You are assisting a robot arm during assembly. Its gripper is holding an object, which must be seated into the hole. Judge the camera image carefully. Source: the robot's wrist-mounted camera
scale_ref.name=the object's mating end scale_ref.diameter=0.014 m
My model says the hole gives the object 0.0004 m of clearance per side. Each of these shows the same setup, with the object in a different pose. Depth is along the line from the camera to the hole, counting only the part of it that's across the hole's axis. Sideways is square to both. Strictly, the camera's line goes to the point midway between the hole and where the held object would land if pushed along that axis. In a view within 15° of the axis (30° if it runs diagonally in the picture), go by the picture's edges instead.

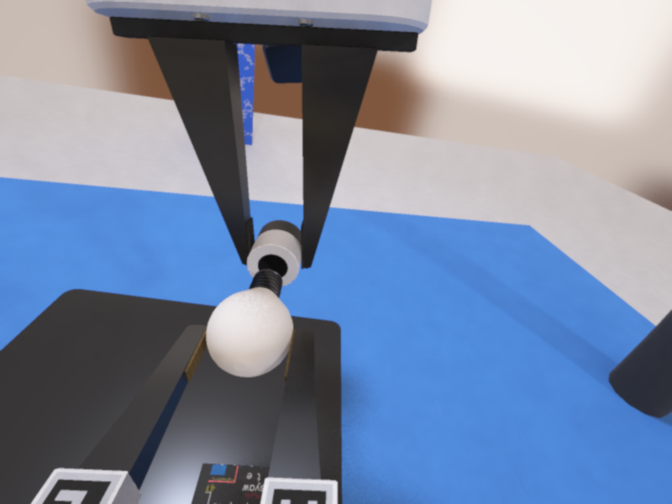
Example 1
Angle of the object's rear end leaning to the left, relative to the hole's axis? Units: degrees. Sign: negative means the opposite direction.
0
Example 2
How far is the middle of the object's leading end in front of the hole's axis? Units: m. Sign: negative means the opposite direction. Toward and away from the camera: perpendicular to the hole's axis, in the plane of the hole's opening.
0.000
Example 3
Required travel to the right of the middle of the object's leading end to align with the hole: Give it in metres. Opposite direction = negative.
0.000
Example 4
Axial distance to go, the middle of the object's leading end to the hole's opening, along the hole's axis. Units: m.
0.011 m

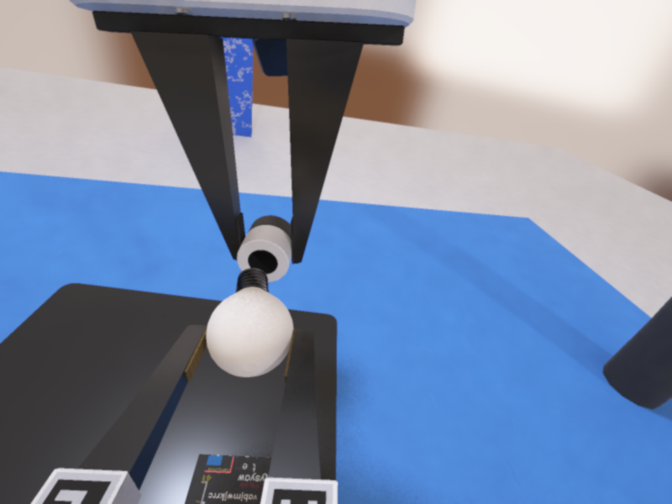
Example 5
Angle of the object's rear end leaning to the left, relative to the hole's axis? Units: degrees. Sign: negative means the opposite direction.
-12
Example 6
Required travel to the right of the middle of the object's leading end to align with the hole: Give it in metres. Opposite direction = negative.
0.002
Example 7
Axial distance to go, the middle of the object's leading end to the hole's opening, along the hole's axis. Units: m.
0.014 m

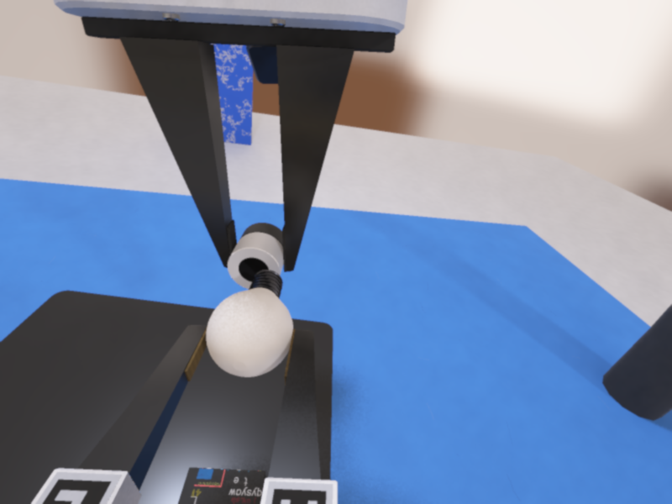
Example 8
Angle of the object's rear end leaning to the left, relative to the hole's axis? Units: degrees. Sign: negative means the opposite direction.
0
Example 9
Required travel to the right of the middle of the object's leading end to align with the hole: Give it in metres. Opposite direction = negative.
-0.008
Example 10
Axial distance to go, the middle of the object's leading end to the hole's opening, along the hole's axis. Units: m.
0.008 m

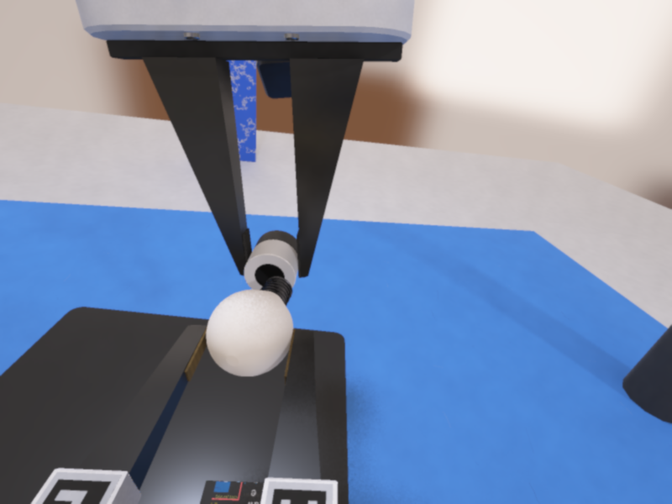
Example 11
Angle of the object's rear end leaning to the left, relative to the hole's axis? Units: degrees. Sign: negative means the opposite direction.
10
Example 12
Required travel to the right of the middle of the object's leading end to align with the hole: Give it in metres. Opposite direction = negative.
-0.006
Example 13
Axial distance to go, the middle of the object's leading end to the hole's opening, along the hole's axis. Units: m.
0.010 m

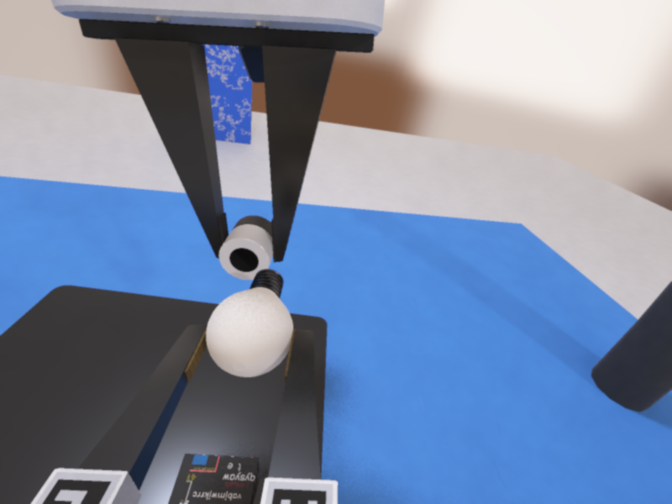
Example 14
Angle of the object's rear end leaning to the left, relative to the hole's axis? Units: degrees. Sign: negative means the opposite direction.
1
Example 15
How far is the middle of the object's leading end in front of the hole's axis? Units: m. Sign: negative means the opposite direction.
0.007
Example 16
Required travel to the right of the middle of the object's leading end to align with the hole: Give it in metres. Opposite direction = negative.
-0.015
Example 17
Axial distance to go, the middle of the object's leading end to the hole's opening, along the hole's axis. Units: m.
0.017 m

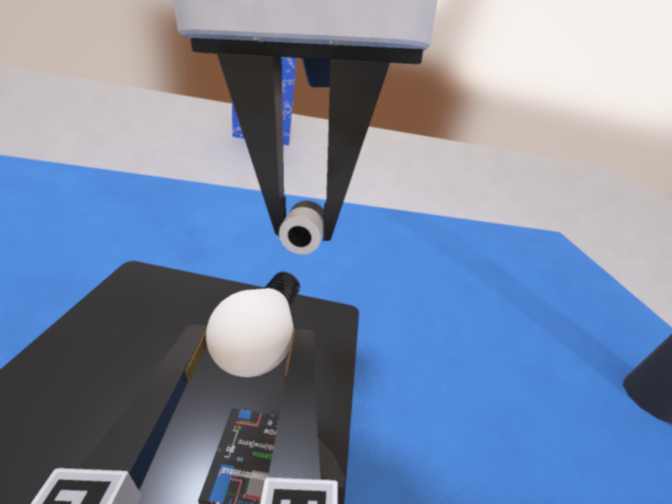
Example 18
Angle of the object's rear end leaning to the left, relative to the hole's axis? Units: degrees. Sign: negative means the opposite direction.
9
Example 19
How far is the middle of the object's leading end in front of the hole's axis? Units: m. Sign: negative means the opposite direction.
0.006
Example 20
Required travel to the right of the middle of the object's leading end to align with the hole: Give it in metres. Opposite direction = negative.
-0.004
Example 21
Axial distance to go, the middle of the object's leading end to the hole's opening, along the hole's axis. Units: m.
0.051 m
